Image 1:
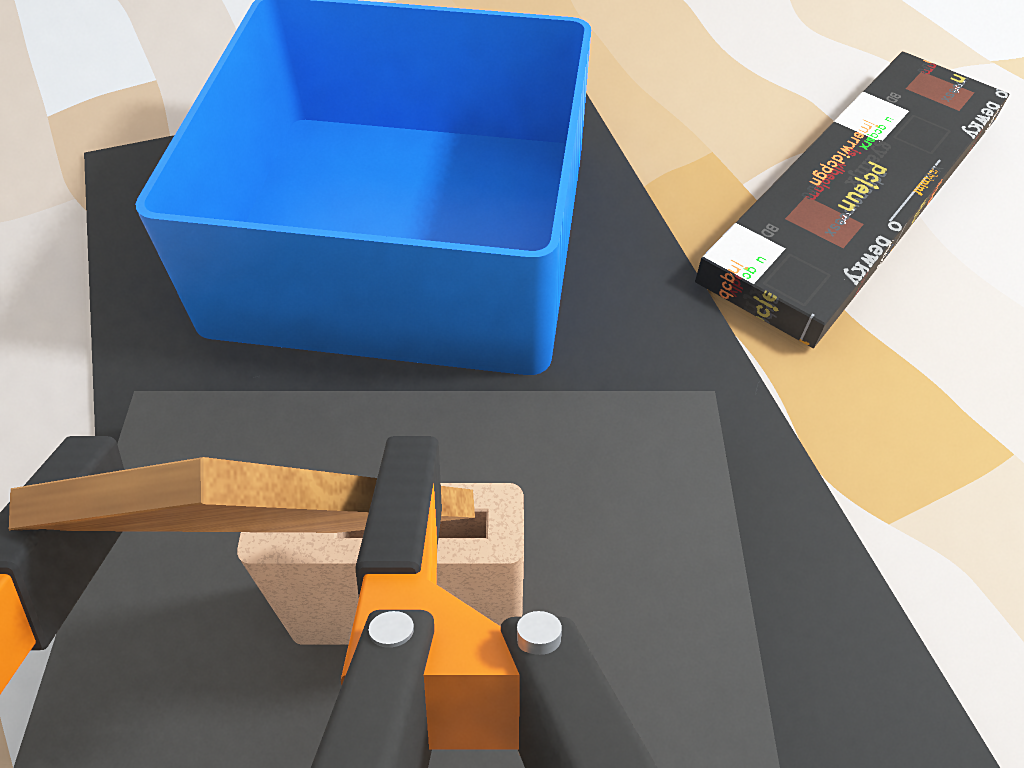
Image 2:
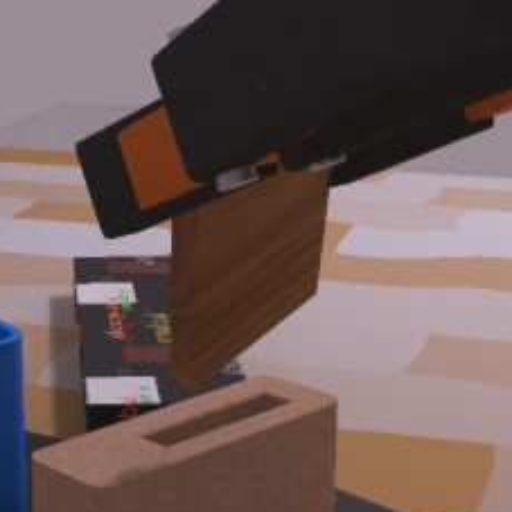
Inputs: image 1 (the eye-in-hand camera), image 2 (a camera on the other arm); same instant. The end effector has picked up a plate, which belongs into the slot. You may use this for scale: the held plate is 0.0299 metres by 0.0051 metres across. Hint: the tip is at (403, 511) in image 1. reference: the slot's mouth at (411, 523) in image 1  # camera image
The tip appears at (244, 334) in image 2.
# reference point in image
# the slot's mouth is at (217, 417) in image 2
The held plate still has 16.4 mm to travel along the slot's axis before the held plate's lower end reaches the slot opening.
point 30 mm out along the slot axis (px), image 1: (395, 449)
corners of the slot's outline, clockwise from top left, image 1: (339, 510), (486, 510), (485, 537), (336, 537)
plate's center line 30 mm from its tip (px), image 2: (253, 210)
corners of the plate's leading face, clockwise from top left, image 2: (169, 375), (293, 278), (316, 294), (192, 393)
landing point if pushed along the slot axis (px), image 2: (242, 426)
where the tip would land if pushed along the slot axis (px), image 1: (411, 548)

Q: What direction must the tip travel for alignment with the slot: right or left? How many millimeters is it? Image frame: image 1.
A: right, 1 mm

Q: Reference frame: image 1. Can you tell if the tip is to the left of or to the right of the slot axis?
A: left

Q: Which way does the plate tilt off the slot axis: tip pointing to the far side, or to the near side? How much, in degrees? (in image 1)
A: far side, 18 degrees

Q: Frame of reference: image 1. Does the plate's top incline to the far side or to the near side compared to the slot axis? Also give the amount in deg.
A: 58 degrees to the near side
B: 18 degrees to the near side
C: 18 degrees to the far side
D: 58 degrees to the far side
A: B

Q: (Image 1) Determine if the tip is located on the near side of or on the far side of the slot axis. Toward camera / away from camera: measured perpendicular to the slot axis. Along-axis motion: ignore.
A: near side

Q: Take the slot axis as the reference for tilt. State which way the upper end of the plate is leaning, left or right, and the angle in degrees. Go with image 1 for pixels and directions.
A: Left, 29 degrees

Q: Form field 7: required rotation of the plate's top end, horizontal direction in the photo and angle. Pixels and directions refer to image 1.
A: Right, 29°

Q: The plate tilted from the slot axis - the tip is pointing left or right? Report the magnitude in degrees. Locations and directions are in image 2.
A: left, 2 degrees

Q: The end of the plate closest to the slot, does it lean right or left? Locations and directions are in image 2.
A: It leans left.

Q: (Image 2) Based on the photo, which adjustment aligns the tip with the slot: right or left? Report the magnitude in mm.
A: left, 4 mm

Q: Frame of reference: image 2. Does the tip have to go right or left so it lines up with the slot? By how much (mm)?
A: left, 4 mm

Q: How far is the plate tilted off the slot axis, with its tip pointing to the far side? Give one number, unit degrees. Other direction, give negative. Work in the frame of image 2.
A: +33

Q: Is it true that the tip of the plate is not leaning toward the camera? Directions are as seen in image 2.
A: Yes
